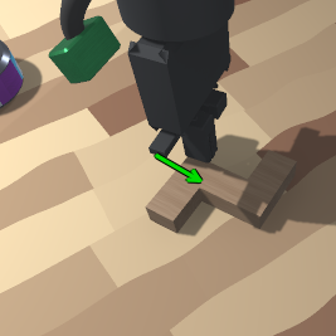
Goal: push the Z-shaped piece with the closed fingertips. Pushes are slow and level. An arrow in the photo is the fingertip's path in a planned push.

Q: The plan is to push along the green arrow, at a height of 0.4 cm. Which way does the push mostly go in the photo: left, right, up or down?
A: right

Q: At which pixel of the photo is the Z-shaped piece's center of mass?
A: (224, 190)

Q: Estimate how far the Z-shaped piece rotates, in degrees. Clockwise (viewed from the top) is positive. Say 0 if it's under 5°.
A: 0
